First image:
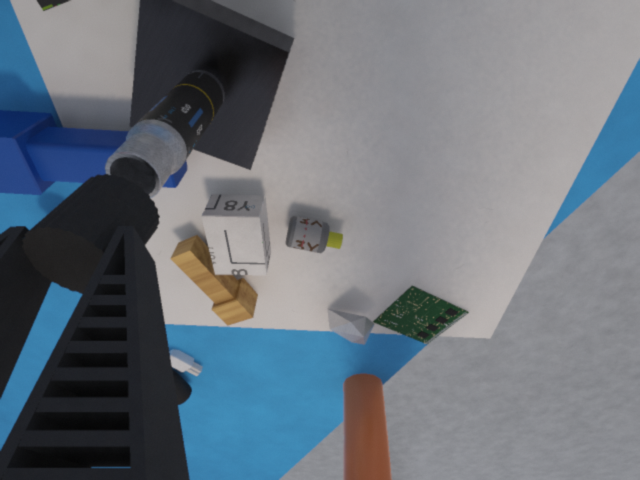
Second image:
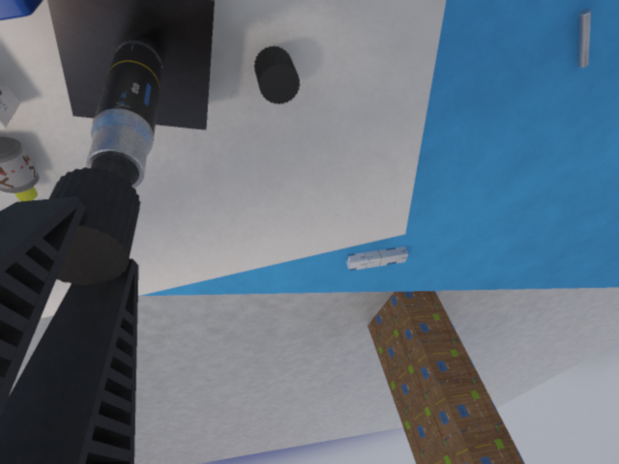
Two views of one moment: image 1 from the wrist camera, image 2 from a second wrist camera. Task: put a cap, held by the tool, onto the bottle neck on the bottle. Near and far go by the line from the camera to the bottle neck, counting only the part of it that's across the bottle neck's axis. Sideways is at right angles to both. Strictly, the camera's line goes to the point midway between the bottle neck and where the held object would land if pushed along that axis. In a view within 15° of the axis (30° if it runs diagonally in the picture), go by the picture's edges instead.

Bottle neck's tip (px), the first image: [133, 177]
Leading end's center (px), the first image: [121, 207]
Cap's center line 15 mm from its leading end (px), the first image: [95, 236]
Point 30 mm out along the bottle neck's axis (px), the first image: [90, 228]
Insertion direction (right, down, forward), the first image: [0.03, -0.63, 0.77]
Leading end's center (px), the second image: [99, 199]
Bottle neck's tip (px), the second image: [115, 171]
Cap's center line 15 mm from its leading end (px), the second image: [89, 228]
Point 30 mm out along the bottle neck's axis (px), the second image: [103, 231]
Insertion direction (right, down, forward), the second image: [-0.21, -0.73, 0.65]
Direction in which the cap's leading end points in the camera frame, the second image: [-0.20, -0.68, 0.70]
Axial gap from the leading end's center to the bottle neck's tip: 13.2 mm
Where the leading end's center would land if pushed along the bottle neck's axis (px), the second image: [105, 175]
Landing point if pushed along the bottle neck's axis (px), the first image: [137, 187]
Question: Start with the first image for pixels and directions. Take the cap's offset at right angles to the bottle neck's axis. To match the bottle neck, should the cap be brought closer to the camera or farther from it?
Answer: Closer
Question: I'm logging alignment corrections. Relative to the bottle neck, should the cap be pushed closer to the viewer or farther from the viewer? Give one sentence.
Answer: It should be pushed closer to the viewer.
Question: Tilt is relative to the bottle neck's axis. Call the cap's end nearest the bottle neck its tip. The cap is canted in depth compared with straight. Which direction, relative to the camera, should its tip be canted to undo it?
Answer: Away from the camera
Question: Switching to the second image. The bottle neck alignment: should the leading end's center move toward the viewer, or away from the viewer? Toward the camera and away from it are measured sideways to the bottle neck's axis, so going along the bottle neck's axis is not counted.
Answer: Toward
